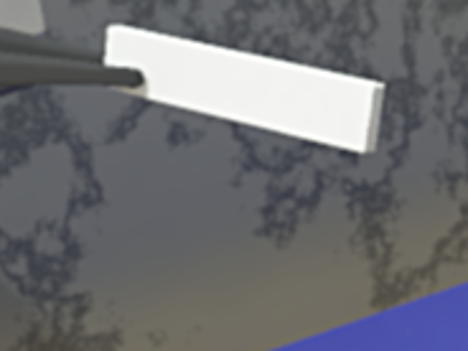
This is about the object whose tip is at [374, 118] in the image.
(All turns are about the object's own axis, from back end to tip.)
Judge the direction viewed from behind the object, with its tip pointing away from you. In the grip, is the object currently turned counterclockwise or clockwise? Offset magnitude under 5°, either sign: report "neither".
counterclockwise

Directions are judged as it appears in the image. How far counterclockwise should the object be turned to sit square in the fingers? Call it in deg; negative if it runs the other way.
14.9

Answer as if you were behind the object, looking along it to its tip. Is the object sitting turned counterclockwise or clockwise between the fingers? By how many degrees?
counterclockwise, 14.9°

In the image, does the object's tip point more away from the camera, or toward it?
toward
